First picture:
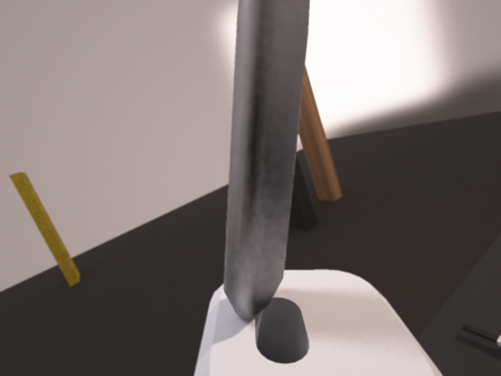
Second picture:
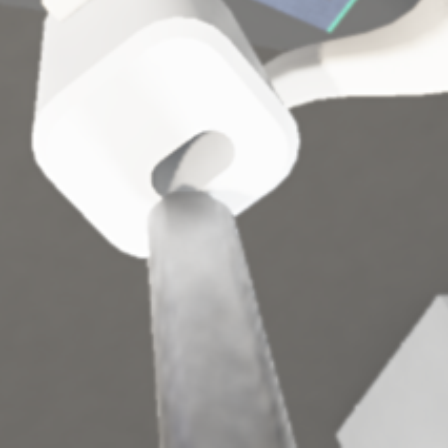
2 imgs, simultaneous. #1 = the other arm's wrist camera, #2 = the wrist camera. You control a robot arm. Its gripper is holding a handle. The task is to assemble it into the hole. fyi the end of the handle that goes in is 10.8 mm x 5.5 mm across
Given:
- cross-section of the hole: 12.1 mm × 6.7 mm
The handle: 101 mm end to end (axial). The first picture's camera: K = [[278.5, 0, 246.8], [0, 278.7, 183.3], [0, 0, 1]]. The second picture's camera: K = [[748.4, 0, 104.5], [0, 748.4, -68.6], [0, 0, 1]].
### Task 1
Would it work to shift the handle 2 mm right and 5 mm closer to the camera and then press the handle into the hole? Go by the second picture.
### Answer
Not yet. Tilt the handle's rear end 2° right and 4° farther from the camera, pivoting on its leading end. Turn it 38° counterclockwise, as seen from its rear end. Then make that move, and push it straight in.
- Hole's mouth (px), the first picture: (279, 325)
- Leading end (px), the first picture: (253, 305)
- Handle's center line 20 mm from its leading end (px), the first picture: (263, 172)
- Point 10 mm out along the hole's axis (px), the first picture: (280, 257)
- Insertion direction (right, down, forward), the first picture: [0.02, 0.97, 0.23]
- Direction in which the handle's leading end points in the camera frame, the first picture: [-0.06, 0.97, 0.23]
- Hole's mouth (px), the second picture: (192, 165)
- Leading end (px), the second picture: (186, 203)
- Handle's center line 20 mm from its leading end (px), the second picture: (204, 308)
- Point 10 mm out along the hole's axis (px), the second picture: (206, 213)
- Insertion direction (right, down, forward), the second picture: [-0.04, -0.25, 0.97]
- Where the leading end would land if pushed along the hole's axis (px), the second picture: (186, 201)
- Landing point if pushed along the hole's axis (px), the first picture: (253, 307)
